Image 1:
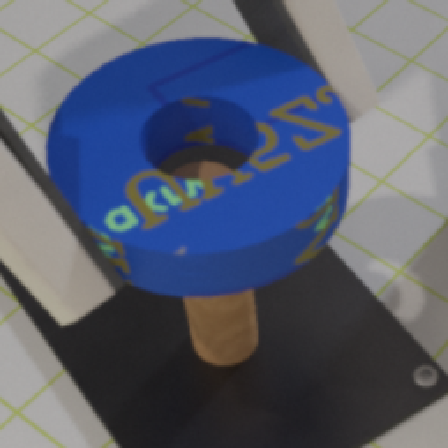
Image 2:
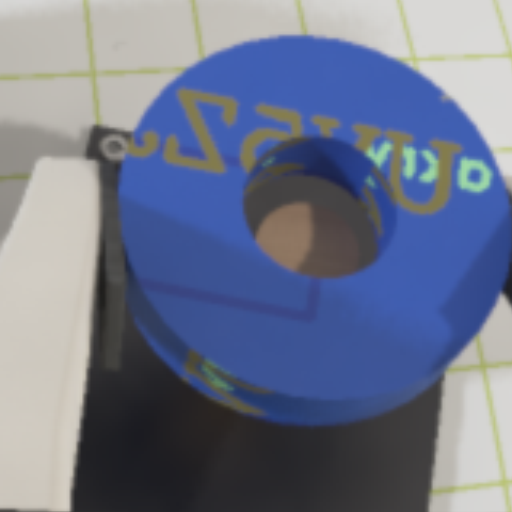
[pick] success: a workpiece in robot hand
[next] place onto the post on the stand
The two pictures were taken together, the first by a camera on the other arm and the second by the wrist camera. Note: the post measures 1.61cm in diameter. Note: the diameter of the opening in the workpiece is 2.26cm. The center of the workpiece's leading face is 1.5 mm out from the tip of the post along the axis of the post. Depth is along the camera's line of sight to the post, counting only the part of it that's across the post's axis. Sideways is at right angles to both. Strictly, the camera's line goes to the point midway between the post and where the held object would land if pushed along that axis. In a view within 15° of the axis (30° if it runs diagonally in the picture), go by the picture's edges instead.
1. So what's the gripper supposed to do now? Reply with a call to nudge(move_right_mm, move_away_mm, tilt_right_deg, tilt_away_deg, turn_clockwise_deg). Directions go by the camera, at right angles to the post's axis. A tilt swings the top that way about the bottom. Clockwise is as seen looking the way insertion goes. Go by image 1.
nudge(-1.1, 0.2, 0, 0, 0)
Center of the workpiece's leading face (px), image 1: (206, 184)
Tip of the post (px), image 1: (202, 190)
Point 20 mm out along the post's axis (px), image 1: (189, 109)
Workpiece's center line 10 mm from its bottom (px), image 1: (200, 145)
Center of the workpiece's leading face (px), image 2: (304, 241)
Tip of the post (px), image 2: (307, 250)
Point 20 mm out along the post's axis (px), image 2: (336, 189)
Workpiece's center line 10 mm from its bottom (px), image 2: (317, 211)
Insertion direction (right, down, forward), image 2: [0.03, 0.53, 0.85]
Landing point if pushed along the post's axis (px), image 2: (302, 246)
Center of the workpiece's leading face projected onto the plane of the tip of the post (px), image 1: (207, 190)
